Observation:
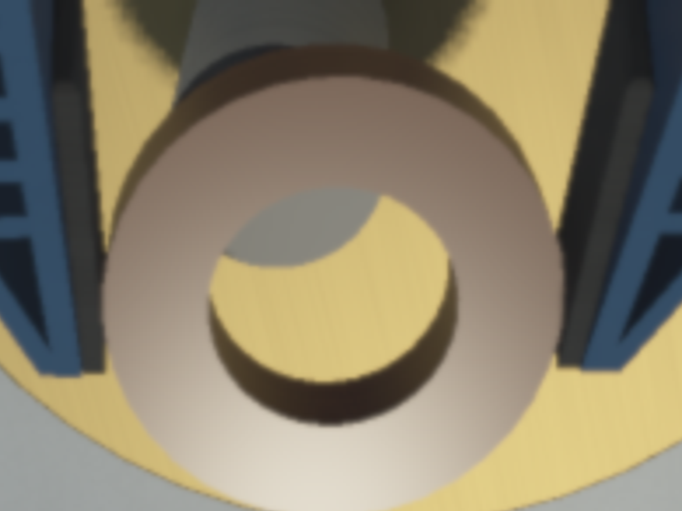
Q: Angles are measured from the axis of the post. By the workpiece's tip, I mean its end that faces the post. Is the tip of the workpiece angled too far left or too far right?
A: Too far left
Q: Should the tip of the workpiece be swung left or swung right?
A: It should be swung right.
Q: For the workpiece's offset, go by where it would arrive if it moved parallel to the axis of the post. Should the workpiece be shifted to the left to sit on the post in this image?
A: Yes
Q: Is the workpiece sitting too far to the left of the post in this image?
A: No
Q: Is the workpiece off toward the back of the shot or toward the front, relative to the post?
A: Toward the back
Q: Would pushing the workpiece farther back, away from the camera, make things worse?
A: Yes
